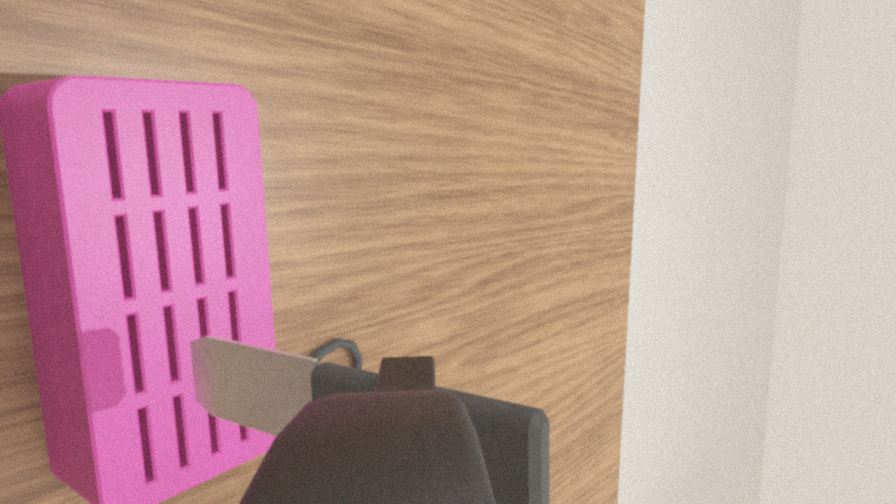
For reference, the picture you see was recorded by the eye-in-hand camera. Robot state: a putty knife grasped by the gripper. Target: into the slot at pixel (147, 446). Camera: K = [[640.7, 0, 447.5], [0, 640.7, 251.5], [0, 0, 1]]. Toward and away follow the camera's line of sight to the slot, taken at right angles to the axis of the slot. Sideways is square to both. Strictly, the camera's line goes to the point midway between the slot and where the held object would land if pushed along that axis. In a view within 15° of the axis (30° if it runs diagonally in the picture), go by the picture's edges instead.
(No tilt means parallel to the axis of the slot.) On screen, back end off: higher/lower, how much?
Higher, 4°
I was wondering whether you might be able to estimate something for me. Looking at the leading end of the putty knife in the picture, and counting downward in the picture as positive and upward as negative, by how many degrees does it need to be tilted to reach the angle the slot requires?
-4°
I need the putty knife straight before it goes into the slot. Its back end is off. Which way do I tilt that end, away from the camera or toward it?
Toward the camera.
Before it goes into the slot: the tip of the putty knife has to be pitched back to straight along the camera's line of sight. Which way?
Away from the lens
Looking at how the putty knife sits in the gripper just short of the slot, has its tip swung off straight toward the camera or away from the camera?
Its tip has swung 4° toward the camera.
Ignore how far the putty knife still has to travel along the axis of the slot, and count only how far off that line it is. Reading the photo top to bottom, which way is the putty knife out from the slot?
Toward the top
